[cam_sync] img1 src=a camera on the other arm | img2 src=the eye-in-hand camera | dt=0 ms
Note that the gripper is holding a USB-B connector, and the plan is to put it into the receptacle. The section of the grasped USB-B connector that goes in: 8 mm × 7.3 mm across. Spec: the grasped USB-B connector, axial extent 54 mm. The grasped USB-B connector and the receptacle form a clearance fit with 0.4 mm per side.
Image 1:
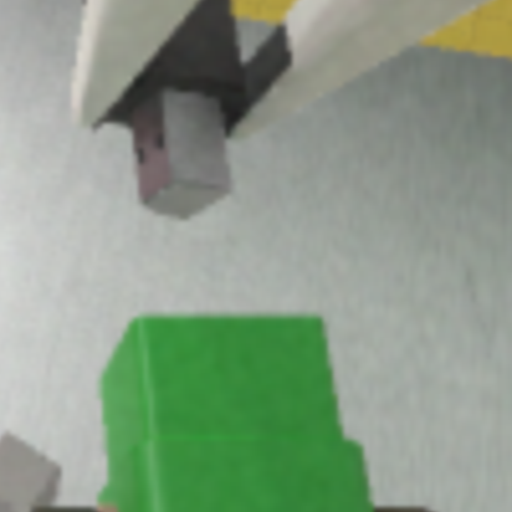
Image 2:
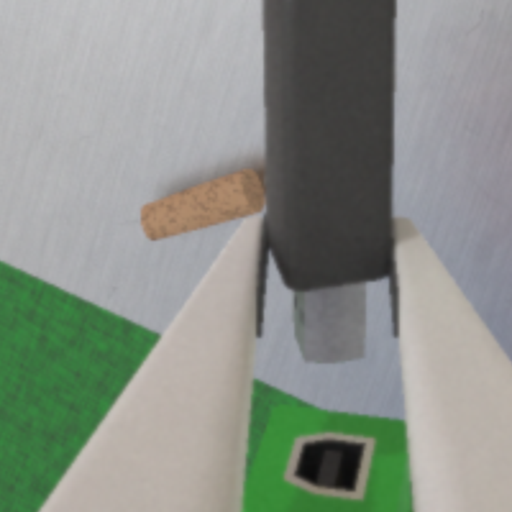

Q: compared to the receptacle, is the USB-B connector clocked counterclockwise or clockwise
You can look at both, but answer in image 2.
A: counterclockwise
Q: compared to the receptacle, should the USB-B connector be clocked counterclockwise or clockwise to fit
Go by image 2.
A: clockwise
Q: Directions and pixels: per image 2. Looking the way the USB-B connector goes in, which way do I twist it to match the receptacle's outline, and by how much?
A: Clockwise, 26°
